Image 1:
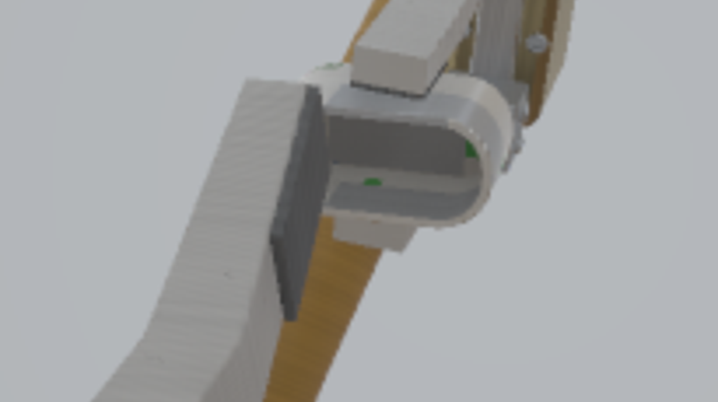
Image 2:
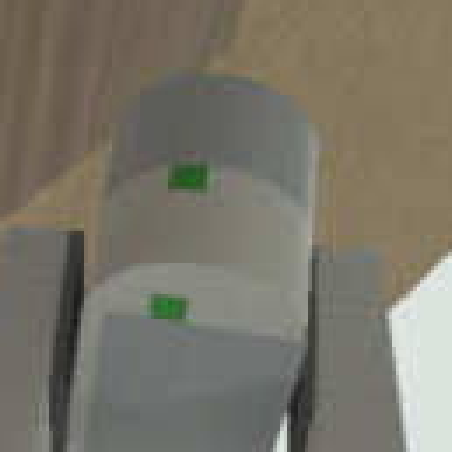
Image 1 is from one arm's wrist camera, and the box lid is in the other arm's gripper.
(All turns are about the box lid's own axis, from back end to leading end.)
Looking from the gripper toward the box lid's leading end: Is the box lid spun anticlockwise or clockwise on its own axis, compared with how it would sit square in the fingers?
clockwise
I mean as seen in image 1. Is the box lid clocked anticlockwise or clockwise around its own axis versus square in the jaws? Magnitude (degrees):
5° anticlockwise
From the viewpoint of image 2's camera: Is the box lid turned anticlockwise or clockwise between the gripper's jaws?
clockwise
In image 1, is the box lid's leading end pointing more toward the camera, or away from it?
toward
